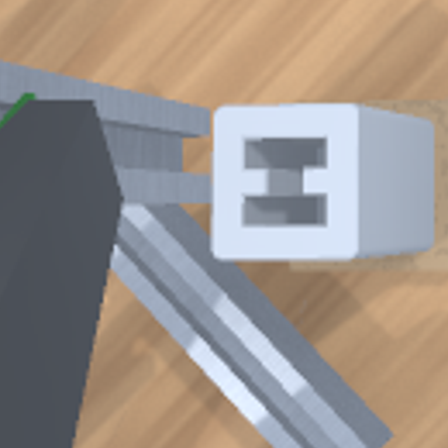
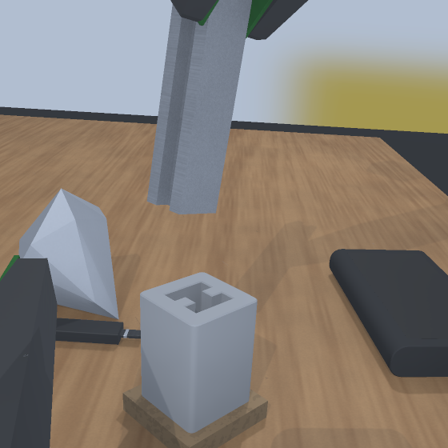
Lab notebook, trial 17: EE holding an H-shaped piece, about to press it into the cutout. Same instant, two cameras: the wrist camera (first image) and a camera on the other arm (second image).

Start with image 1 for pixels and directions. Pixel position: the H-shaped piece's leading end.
(163, 157)

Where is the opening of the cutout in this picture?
(283, 181)

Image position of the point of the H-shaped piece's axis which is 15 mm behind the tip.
(119, 152)

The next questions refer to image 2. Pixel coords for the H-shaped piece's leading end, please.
(181, 207)

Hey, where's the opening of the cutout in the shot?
(198, 295)

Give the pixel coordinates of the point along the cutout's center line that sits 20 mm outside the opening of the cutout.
(200, 235)

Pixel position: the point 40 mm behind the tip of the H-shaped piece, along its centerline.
(203, 58)

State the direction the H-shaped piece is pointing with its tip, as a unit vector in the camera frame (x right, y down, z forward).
[-0.18, 0.94, 0.31]

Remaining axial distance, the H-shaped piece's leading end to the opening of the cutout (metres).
0.0286 m

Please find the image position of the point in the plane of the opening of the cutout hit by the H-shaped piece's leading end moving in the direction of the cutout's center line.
(180, 296)

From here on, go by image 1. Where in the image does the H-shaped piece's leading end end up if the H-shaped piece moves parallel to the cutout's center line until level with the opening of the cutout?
(257, 164)

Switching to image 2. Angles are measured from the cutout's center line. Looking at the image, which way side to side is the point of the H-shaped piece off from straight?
Left

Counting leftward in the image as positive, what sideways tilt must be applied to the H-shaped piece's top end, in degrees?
7°

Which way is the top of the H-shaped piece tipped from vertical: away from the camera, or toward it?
away

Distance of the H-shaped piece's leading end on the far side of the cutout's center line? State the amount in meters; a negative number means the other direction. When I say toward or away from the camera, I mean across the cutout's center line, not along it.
-0.0009

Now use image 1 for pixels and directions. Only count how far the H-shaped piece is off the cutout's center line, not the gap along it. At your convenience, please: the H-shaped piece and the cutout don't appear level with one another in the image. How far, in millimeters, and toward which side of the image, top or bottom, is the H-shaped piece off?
Toward the top, 2.7 mm

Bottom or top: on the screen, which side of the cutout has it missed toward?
top

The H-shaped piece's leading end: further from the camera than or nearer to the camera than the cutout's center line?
Further

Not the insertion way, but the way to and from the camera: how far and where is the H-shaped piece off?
5.1 mm too far from the camera
